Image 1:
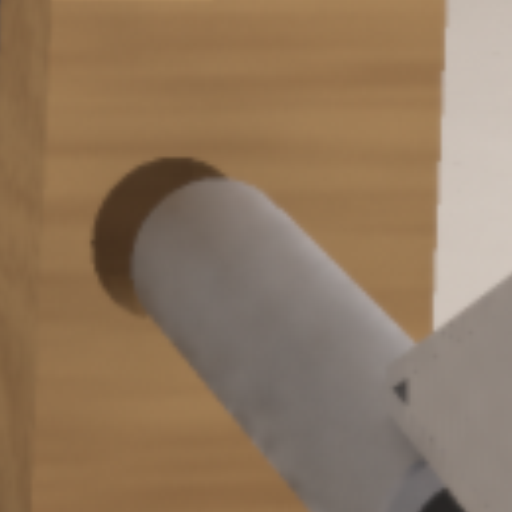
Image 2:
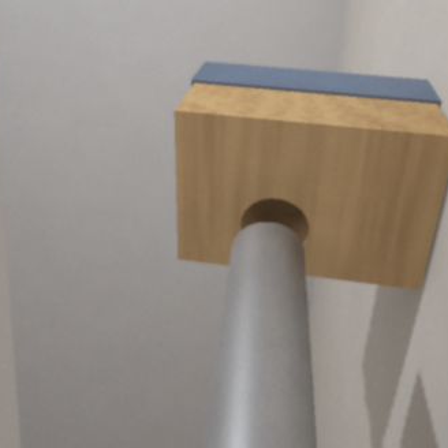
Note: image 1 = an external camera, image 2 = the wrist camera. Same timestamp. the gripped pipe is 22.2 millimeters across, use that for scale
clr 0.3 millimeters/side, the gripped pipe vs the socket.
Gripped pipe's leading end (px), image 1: (212,259)
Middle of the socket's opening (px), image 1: (171,239)
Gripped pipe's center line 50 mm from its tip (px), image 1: (344,405)
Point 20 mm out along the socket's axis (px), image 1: (220,280)
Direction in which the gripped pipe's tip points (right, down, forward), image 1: [-0.21, -0.11, 0.97]
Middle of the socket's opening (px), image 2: (274,227)
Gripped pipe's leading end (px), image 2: (267,252)
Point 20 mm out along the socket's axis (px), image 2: (268,268)
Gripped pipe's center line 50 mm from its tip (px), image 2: (261,413)
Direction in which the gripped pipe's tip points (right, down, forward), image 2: [0.06, -0.42, 0.91]
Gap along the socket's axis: 13.8 mm
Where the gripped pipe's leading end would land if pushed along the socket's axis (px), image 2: (271,225)
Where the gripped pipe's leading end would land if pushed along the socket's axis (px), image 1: (178,232)
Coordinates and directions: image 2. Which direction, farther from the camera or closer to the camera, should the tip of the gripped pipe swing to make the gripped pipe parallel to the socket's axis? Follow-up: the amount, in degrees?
Farther, 1°
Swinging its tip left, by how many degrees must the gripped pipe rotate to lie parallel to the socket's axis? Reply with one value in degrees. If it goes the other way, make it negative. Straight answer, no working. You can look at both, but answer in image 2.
-4
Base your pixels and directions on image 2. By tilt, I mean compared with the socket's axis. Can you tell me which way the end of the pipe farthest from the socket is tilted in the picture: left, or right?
Right
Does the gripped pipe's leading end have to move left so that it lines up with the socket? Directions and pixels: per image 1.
Yes
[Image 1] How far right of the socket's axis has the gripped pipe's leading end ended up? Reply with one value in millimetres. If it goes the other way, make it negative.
1.0
